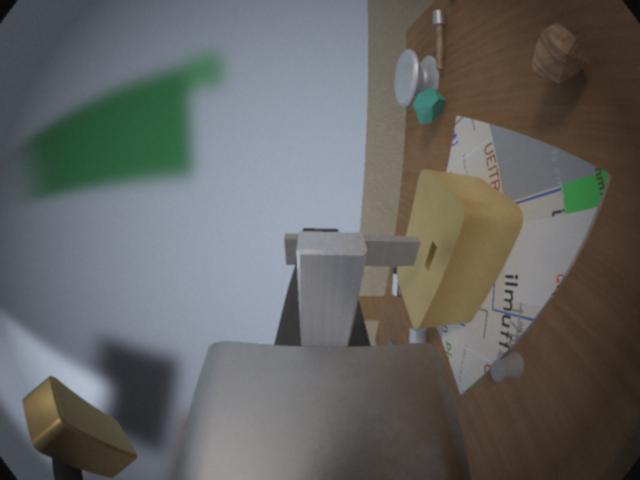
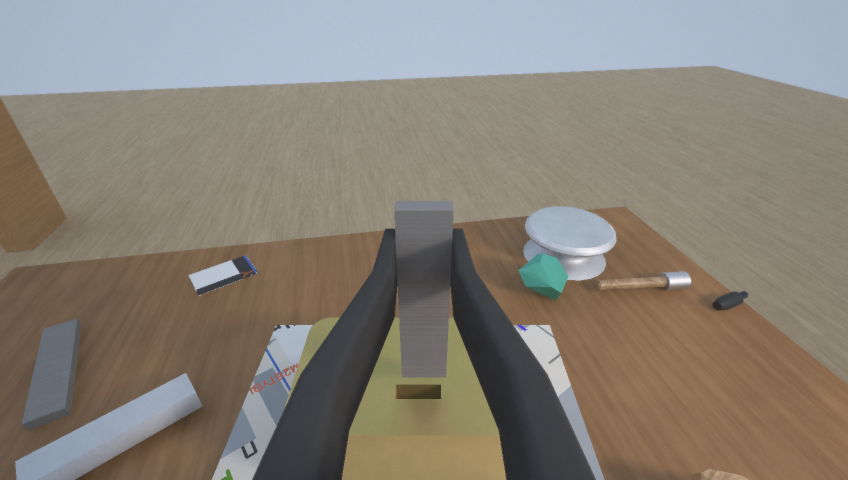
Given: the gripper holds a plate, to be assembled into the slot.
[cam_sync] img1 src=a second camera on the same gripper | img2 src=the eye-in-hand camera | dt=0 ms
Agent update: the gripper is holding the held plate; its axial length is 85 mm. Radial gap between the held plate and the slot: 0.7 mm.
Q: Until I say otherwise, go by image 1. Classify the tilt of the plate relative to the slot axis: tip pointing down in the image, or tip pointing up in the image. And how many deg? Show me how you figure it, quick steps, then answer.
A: Tip at (415, 251)
50 mm back along its center line: (341, 250)
If it were straight, that would be at (341, 250)
The difference has a component of 0.0 px up in the image
At about 1.6 px/mm, that's 0.0 / 1.6 = 0.0 mm
Its rear end leans asin(0.0 / 50) = 0° that way
So: 0°
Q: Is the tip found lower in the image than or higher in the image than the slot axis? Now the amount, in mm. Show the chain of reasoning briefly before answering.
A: Tip at (415, 251), slot at (430, 256)
Gap along the axis ≈ 11.3 mm
Pushed straight in, it lands at (430, 251)
Its miss has a component of 5.0 px up in the image
Scale that way ≈ 1.48 px/mm
Offset = 5.0 / 1.48 = 3.4 mm
So: Higher, 3.4 mm
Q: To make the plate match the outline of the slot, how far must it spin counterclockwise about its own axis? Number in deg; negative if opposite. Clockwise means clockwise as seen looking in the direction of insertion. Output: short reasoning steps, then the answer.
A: Across its tip, its midline runs from (412, 263) to (419, 239)
Matched to the slot, that would run from (412, 263) to (419, 239)
So it's rolled about 0°
So: 0
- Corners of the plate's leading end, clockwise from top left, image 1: (417, 236), (421, 242), (413, 266), (410, 260)
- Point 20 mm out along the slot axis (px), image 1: (403, 256)
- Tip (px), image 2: (424, 371)
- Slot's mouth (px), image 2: (418, 391)
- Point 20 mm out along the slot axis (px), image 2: (417, 362)
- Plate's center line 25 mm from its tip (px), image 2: (424, 332)
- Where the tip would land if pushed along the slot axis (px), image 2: (424, 387)
